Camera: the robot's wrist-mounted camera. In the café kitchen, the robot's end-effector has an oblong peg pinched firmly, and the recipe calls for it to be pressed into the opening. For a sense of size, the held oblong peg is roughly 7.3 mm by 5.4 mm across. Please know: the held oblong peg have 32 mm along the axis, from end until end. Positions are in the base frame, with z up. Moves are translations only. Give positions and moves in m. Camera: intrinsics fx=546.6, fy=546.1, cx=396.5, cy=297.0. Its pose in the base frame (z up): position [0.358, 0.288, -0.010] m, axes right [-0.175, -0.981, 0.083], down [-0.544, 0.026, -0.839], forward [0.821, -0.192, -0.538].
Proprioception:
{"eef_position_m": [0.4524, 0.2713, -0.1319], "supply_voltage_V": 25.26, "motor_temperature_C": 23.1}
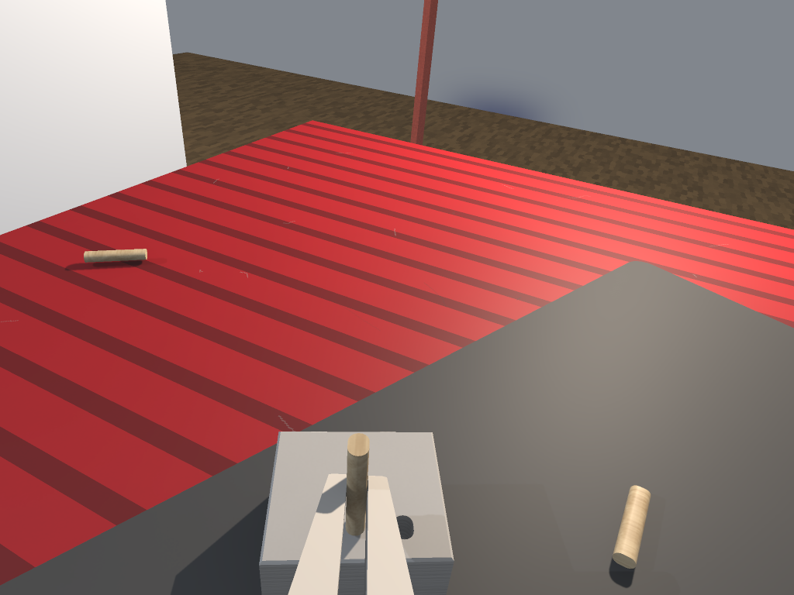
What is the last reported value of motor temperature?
23.1 C
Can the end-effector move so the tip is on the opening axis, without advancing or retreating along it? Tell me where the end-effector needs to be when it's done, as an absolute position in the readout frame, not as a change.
[0.4506, 0.2579, -0.1319]
